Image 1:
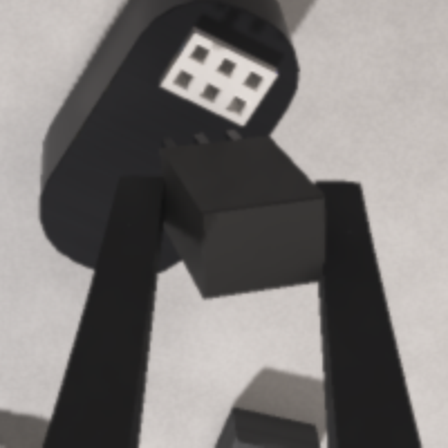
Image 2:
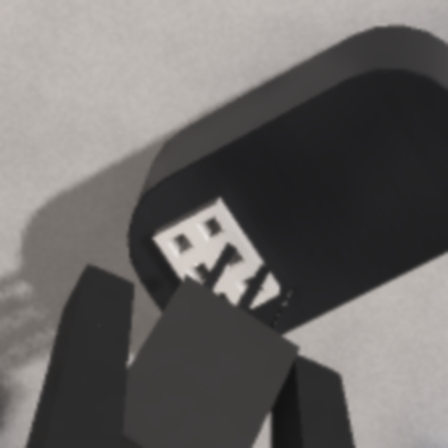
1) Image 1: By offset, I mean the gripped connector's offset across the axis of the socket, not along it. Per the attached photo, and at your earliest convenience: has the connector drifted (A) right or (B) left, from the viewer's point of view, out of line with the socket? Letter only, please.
B
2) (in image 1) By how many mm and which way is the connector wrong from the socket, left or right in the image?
5.2 mm left
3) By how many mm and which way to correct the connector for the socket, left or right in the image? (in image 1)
5.2 mm right
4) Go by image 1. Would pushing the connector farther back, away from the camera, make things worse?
Yes
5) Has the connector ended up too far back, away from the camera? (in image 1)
Yes
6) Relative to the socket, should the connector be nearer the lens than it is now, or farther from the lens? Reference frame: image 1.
Nearer
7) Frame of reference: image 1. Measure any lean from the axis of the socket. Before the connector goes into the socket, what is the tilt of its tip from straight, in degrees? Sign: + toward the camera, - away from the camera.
-12.8°
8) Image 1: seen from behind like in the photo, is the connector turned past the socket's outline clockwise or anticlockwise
anticlockwise
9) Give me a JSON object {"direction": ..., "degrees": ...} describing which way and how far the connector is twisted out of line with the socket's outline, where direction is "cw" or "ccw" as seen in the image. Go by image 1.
{"direction": "ccw", "degrees": 30.5}
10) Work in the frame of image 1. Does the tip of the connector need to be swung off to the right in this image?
Yes.
